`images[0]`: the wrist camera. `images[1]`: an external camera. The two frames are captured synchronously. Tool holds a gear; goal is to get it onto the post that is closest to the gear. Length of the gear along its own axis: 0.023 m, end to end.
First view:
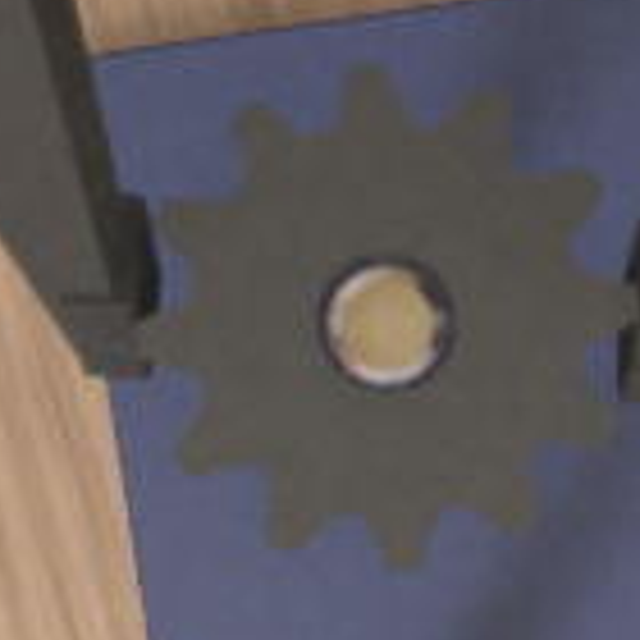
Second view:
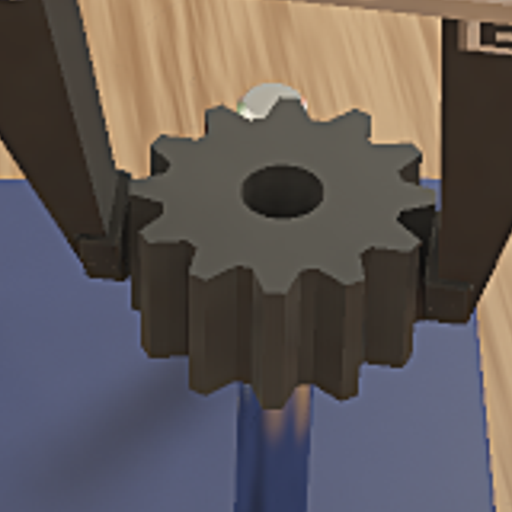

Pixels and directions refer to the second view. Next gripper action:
It's lined up and straight, so push it straight on.
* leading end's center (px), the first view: (386, 324)
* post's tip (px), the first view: (386, 325)
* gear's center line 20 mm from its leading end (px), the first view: (387, 323)
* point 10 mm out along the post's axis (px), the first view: (386, 324)
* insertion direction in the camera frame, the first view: [0.00, -0.12, 0.99]
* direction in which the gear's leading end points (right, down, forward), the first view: [-0.01, -0.12, 0.99]
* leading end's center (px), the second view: (279, 308)
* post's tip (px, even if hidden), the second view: (278, 319)
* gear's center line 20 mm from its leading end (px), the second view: (281, 208)
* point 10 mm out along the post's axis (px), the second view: (280, 271)
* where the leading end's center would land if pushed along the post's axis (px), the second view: (278, 319)
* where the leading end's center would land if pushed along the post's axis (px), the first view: (386, 324)
